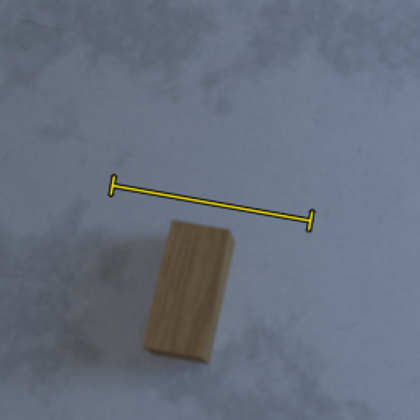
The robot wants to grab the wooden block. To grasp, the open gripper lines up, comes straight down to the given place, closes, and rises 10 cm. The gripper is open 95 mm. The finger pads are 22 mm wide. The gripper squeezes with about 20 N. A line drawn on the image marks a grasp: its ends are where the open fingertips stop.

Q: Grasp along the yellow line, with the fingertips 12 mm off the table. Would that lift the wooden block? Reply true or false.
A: false
